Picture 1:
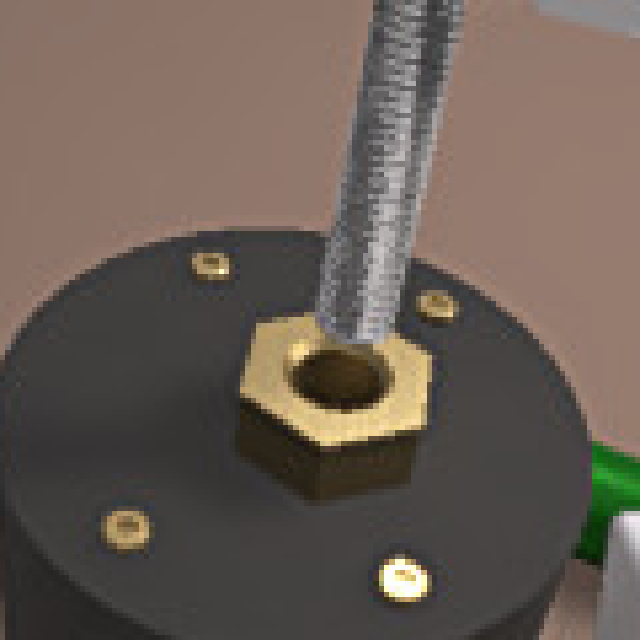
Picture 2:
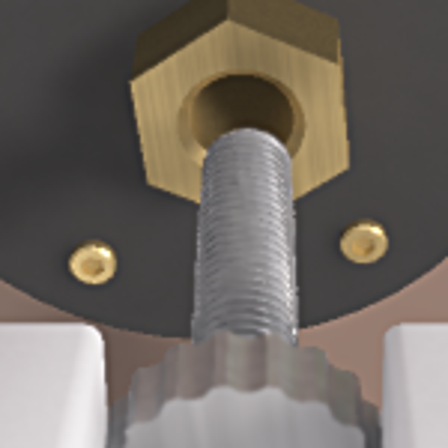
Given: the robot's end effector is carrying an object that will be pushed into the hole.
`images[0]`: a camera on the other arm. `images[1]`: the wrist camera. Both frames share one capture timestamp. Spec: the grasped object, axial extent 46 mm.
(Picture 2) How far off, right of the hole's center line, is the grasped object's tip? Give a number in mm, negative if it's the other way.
1
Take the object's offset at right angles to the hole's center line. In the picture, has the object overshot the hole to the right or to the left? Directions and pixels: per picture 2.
It has overshot to the right.
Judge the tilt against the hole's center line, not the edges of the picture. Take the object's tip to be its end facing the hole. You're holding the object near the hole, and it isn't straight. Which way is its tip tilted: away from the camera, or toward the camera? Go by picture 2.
away
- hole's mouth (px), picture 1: (338, 373)
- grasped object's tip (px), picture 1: (352, 324)
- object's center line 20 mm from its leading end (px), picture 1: (389, 149)
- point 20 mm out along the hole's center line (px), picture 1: (365, 214)
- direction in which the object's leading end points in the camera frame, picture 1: [-0.12, 0.70, 0.70]
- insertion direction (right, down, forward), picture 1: [-0.08, 0.66, 0.74]
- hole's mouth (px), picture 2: (241, 125)
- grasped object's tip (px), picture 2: (246, 167)
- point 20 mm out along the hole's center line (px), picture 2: (234, 254)
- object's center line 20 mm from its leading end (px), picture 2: (245, 291)
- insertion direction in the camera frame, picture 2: [0.00, -0.61, 0.79]
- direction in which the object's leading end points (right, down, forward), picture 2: [-0.02, -0.56, 0.83]
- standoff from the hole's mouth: 7 mm
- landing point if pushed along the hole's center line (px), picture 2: (248, 126)
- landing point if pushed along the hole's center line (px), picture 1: (343, 374)
